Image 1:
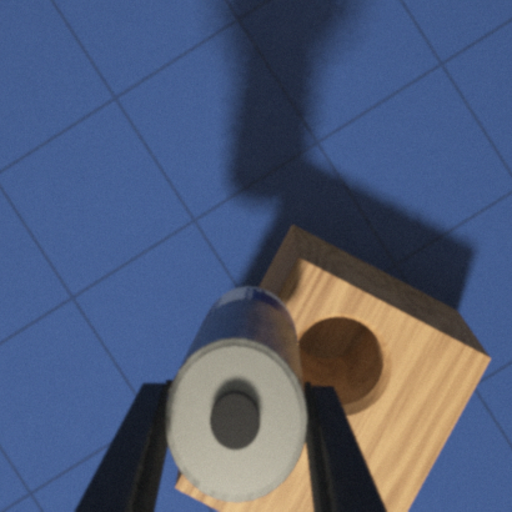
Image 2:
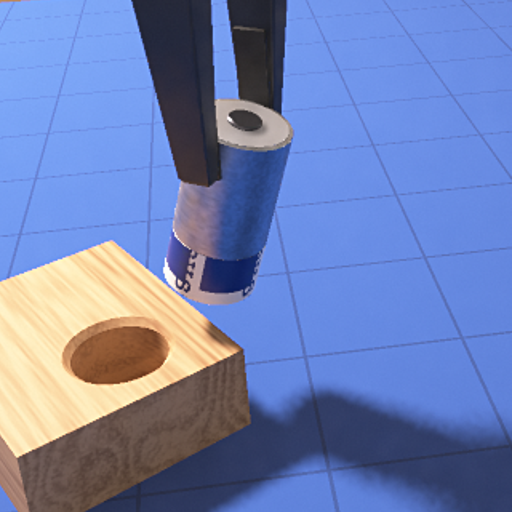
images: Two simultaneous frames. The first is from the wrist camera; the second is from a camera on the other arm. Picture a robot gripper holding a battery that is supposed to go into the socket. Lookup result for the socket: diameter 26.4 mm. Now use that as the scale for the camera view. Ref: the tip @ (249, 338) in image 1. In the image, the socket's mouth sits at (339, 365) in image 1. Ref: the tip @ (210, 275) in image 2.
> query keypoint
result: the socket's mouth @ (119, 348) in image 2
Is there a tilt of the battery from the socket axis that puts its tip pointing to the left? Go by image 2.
Yes
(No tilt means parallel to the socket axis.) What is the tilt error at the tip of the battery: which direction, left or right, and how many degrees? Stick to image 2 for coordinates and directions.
Left, 14°
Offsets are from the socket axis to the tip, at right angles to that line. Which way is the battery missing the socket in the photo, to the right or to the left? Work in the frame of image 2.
It's missing it to the right.
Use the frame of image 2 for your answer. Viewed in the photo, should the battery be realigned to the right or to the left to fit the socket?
Left
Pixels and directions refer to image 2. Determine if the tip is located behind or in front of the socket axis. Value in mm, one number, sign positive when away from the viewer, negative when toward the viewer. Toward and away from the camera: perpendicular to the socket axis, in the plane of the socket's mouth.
12
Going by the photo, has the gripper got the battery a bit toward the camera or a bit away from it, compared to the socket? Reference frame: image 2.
A bit away from the camera, 12 mm.
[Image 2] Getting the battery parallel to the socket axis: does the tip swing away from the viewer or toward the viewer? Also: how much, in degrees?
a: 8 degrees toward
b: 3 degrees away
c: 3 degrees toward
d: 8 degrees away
a
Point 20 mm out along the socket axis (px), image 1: (351, 415)
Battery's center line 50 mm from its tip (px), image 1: (235, 418)
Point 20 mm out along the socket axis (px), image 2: (108, 285)
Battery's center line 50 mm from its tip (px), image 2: (244, 122)
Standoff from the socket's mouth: 11 mm
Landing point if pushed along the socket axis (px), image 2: (213, 307)
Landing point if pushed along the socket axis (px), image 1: (249, 316)
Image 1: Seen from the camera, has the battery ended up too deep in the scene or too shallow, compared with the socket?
Too shallow
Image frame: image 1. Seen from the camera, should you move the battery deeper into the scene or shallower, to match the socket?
Deeper
